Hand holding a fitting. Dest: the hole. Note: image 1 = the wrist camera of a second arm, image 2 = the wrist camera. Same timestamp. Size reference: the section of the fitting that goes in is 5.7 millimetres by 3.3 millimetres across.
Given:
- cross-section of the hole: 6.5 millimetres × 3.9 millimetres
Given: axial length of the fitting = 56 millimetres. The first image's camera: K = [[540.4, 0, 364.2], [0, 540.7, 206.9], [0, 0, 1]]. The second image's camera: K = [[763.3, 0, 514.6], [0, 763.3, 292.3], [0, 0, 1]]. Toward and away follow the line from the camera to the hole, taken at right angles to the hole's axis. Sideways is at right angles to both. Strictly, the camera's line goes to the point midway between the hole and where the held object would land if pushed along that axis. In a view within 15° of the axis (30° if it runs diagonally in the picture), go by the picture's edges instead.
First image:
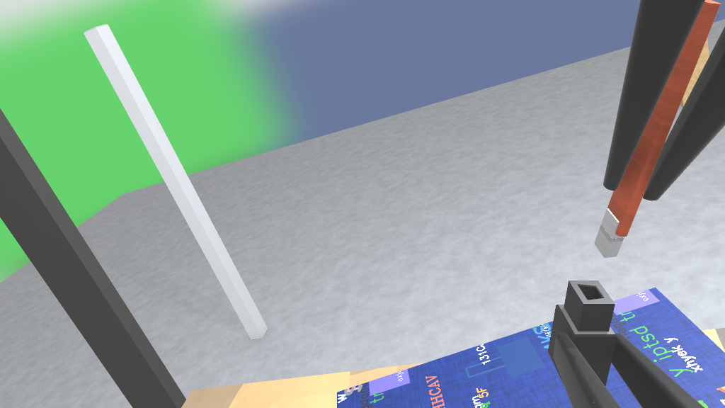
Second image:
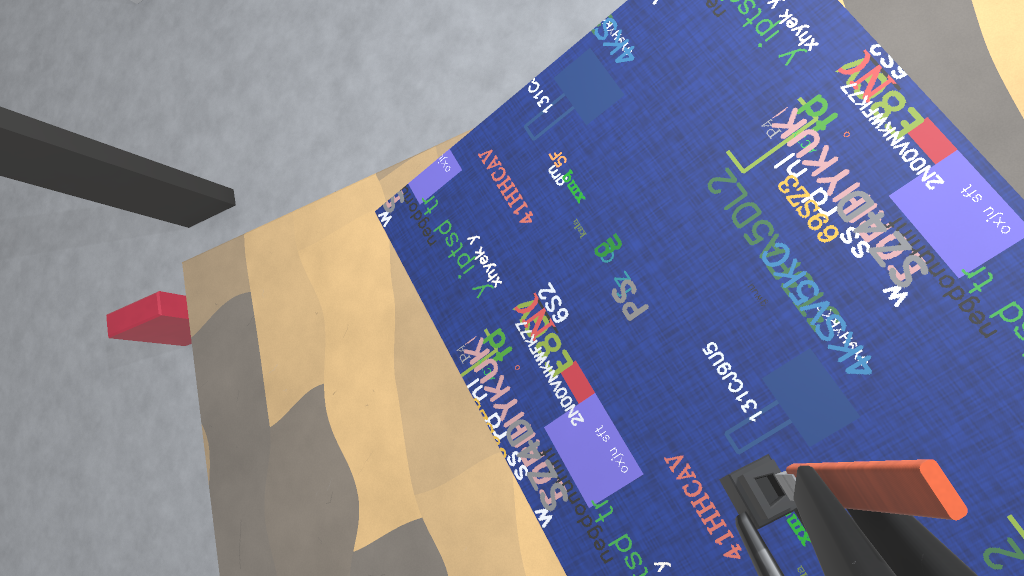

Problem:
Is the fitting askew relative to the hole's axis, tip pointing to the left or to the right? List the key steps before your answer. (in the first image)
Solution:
Tip at (605, 251)
30 mm back along its center line: (650, 133)
If it were straight, that would be at (631, 127)
The difference has a component of 20.1 px to the right
At about 5.31 px/mm, that's 20.1 / 5.31 = 3.8 mm
Its rear end leans asin(3.8 / 30) = 7° that way, so its tip points to the left
So: left

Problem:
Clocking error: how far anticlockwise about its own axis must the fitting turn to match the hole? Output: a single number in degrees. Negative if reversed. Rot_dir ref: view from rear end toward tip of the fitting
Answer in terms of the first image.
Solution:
-3

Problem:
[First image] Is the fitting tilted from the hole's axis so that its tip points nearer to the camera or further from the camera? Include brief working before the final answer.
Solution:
If it were straight, the fitting would be seen about 64° from end-on
It's seen about 59° from end-on
Its rear end leans 64 - 59 = 5° nearer to the camera, so its tip points further from the camera
So: further
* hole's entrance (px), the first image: (591, 291)
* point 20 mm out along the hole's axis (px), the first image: (606, 217)
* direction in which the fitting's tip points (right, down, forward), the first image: [-0.08, 0.85, 0.52]
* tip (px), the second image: (788, 483)
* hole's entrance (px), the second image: (770, 488)
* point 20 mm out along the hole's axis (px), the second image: (791, 481)
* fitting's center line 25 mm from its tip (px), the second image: (840, 485)
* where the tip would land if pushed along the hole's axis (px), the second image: (777, 487)
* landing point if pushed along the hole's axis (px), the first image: (596, 292)
